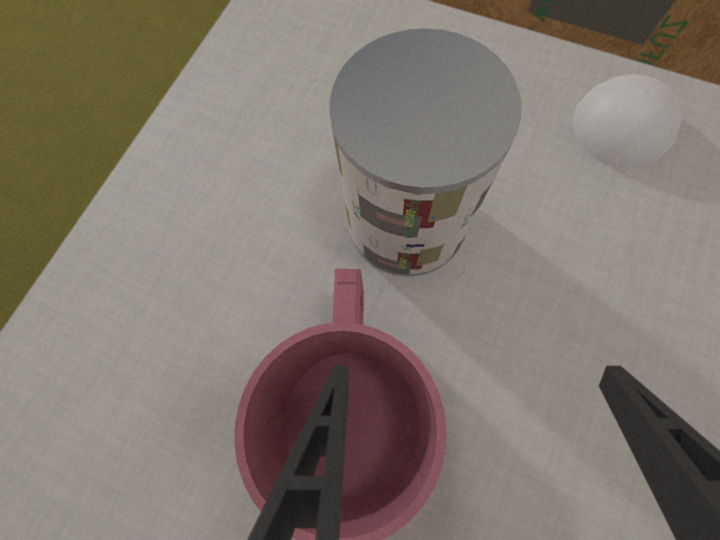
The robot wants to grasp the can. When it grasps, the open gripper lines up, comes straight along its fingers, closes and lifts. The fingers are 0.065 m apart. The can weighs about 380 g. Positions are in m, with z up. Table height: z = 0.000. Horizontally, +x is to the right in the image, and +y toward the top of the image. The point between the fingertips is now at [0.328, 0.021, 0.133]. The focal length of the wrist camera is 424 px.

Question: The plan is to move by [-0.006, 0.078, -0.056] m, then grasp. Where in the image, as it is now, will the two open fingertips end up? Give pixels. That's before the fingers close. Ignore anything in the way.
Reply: [344, 203] and [493, 201]

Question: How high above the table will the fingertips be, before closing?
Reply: 0.078 m

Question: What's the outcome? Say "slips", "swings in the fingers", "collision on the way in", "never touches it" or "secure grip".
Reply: slips

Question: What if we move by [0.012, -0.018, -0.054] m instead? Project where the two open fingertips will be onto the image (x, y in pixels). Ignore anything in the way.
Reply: [390, 437] and [571, 438]

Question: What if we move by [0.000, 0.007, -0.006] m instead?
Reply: [350, 352] and [586, 352]

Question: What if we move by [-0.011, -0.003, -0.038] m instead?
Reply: [323, 392] and [513, 393]

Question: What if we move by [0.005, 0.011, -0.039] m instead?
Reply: [369, 350] and [555, 350]

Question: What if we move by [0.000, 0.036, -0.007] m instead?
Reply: [350, 254] and [569, 251]

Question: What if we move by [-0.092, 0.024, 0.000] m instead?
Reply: [30, 292] and [253, 290]

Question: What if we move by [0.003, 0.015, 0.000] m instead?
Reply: [361, 317] and [605, 316]
